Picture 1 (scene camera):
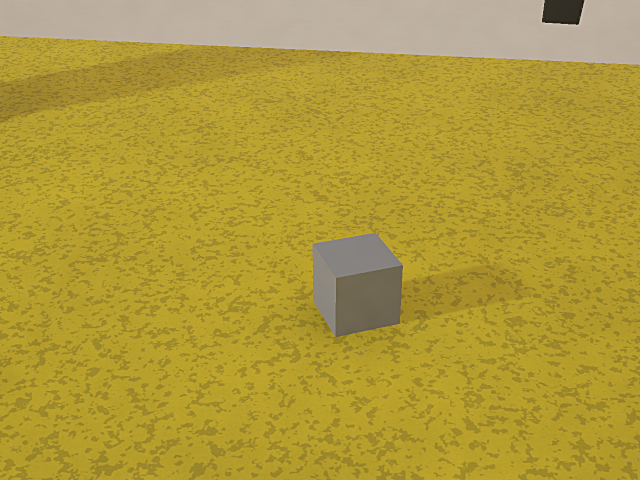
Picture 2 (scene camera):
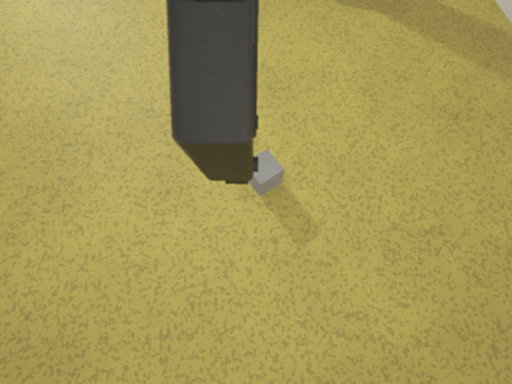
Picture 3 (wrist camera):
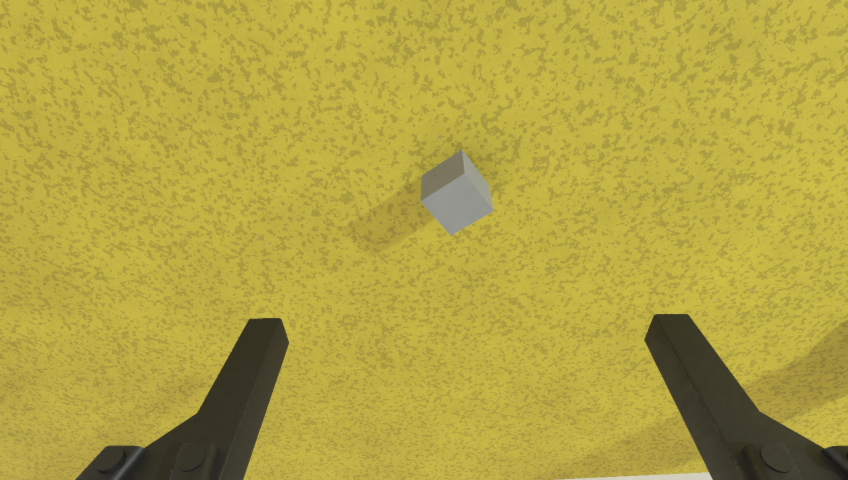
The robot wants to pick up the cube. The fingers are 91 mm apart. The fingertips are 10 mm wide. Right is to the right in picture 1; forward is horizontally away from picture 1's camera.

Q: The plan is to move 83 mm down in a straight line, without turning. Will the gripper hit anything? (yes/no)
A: no
